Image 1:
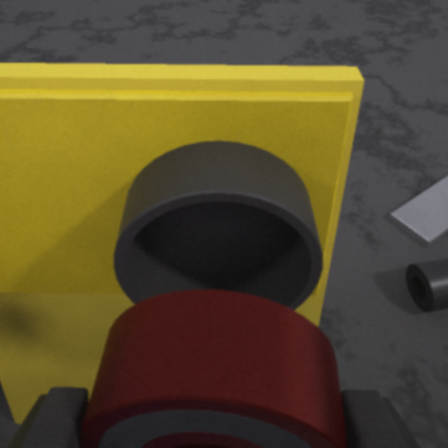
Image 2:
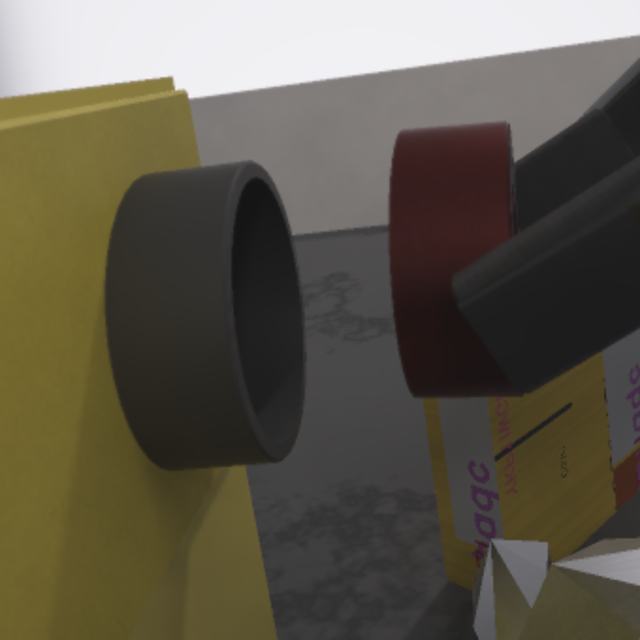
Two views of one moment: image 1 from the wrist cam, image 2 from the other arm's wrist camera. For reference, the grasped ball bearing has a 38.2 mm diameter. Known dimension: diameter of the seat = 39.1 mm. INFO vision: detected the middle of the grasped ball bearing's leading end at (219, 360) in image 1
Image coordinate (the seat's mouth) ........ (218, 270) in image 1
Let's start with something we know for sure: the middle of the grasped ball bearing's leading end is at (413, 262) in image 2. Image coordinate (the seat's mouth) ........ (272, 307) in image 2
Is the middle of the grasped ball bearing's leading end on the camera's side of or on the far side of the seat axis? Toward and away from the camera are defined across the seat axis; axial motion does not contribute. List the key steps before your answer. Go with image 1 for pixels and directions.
Image 1: leading end at (219, 360), seat at (218, 270)
Image 2: leading end at (413, 262), seat at (272, 307)
Let g be the gap along the axis, d the offset away from image 1's camera, and s the offset to the right in image 1
s ≈ 0.1 mm
In image 1 it looks 14.0 mm out along the axis: 0.78 g + 0.63 d = 14.0
In image 2 it looks -4.4 mm across the axis (down is positive): 0.95 d - 0.31 s = -4.4
Solving: g = 21.7 mm, d = -4.6 mm
=> Camera's side
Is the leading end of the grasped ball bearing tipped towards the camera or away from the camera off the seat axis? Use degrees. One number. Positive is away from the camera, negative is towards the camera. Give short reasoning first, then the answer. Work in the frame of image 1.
Leading end at (219, 360)
10 mm back along its center line: (214, 429)
If it were straight, that would be at (219, 428)
The difference has a component of 1.4 px away from the camera
At about 3.45 px/mm, that's 1.4 / 3.45 = 0.4 mm
Its rear end leans asin(0.4 / 10) = 2° that way, so its leading end points towards the camera
=> -2
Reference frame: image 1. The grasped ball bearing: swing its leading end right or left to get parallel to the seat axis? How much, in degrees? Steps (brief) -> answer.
Leading end at (219, 360)
10 mm back along its center line: (214, 429)
If it were straight, that would be at (219, 428)
The difference has a component of 5.7 px left
At about 6.71 px/mm, that's 5.7 / 6.71 = 0.8 mm
Its rear end leans asin(0.8 / 10) = 5° that way, so its leading end points right
=> 5° left
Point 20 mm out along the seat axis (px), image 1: (218, 366)
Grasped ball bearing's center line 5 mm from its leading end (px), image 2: (447, 260)
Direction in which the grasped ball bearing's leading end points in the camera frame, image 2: [-0.98, 0.06, 0.21]
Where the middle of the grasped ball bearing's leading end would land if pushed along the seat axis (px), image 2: (267, 278)
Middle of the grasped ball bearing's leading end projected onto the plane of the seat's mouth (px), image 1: (218, 255)
